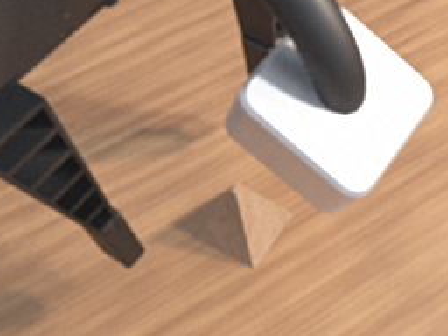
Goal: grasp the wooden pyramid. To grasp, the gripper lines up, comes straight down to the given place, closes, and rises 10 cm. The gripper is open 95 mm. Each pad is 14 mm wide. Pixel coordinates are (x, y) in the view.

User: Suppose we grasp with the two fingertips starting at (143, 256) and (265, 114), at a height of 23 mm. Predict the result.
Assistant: The fingers miss it, and close on air.
